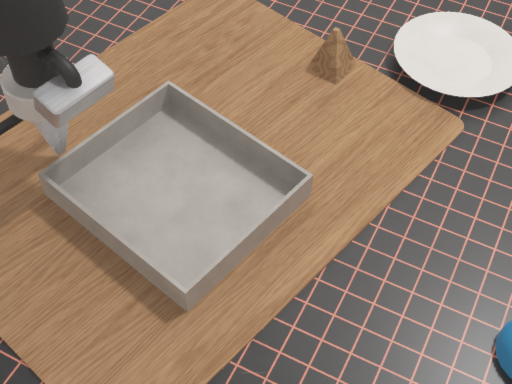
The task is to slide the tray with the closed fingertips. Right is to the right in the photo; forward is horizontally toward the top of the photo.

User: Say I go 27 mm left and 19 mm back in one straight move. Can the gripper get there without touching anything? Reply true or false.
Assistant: true
